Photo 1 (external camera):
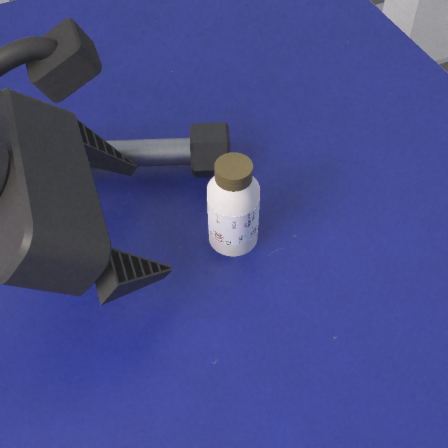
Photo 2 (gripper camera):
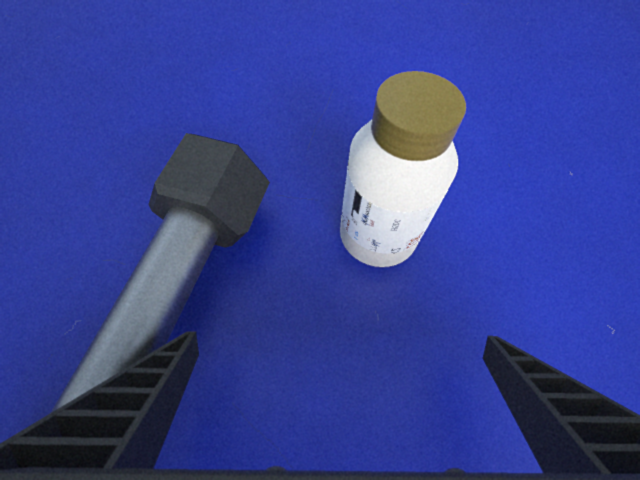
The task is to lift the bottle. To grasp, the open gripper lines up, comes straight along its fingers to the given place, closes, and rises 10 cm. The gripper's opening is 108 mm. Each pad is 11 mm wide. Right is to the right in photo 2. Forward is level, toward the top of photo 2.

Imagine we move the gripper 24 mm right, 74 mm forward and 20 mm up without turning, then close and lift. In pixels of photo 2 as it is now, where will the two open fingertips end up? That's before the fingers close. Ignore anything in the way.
[269, 155] and [522, 160]

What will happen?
It's held firmly, and lifts cleanly.

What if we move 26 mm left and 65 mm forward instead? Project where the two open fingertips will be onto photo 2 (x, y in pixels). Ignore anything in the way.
[163, 198] and [399, 203]

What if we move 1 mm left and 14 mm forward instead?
[200, 305] and [474, 309]

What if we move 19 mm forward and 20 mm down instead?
[217, 309] and [457, 312]

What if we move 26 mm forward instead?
[208, 277] and [471, 281]
